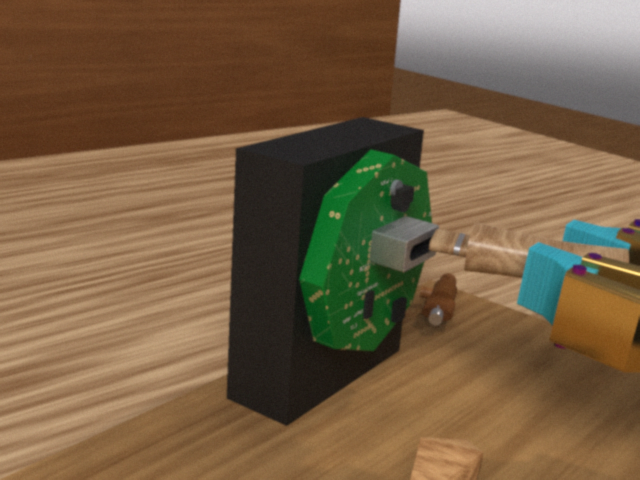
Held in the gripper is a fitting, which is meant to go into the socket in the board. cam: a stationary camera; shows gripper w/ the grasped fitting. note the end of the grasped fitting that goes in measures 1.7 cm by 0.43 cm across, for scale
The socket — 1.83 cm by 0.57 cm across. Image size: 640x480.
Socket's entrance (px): (422, 248)
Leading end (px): (433, 239)
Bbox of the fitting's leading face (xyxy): [428, 228, 437, 251]
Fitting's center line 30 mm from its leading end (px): (512, 254)
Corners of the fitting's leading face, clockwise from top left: (437, 228), (435, 237), (428, 251), (430, 241)
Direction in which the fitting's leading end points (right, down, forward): [-0.96, -0.18, 0.23]
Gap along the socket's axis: 3 mm
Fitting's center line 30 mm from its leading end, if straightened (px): (506, 260)
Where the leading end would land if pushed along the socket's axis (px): (426, 237)
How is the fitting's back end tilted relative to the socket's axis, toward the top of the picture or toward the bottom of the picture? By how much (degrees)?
Up, 6°
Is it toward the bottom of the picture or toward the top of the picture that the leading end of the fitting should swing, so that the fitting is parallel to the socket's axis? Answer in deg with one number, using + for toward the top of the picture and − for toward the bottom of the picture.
6
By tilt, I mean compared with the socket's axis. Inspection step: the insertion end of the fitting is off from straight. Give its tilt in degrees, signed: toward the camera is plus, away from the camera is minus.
18°
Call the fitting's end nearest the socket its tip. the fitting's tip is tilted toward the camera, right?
yes
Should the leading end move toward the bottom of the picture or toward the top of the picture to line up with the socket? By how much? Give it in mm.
Down, 4 mm
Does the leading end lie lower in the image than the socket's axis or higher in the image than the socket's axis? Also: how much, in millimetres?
Higher, 4 mm
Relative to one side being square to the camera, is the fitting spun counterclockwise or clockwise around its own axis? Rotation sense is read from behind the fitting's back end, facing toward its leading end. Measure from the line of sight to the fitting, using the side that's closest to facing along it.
Counterclockwise
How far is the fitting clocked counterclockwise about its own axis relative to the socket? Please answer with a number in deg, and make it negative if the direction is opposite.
0
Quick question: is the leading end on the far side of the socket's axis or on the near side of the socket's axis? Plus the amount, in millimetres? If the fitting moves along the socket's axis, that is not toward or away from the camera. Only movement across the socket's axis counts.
Far side, 1 mm
